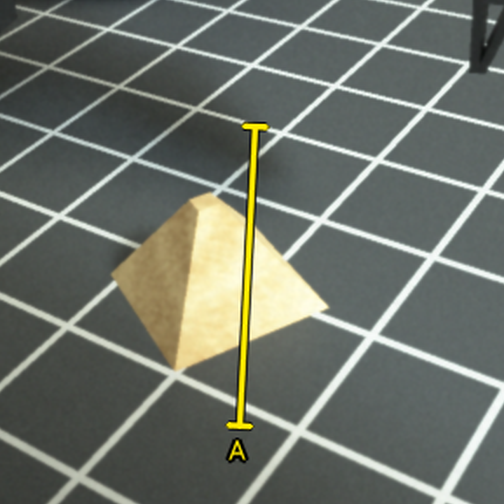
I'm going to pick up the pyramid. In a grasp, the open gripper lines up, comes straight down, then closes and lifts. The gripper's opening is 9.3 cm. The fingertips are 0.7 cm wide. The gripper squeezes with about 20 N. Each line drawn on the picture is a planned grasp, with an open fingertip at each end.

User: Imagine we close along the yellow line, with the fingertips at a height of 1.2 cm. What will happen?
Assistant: It slips out of the fingers as they lift.
